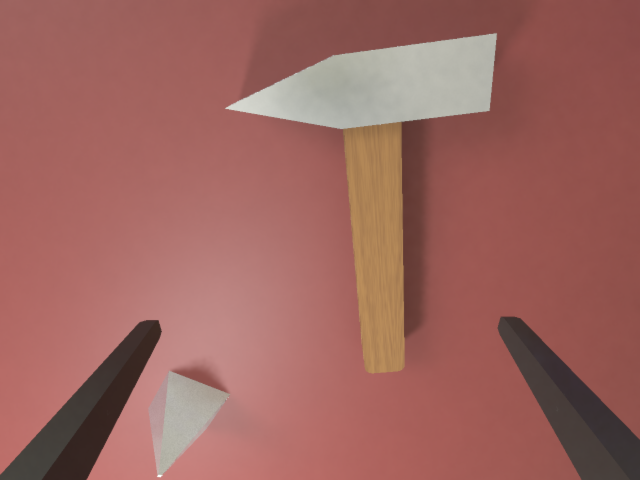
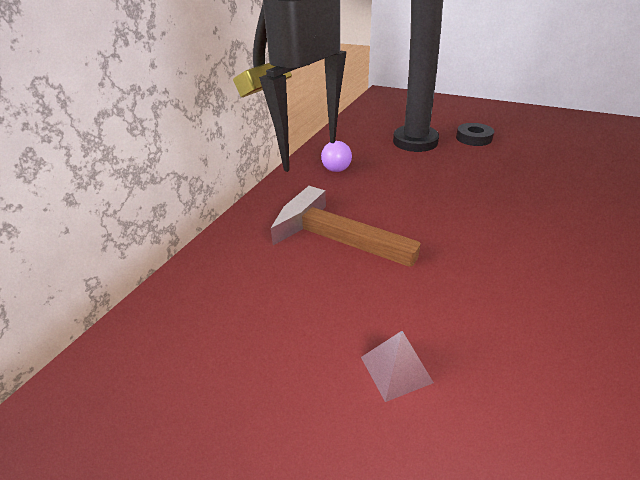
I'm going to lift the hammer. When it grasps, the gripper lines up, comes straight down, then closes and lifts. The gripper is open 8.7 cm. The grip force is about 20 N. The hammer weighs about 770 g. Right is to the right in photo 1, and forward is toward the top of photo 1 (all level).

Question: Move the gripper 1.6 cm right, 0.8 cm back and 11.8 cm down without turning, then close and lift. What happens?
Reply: It swings in the fingers, since they grip too far from its center of mass.

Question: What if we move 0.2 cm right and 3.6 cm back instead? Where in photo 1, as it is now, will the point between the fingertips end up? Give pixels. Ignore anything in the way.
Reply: [333, 416]

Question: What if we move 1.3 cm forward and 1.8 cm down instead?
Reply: [327, 247]

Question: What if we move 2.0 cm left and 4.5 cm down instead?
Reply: [271, 242]
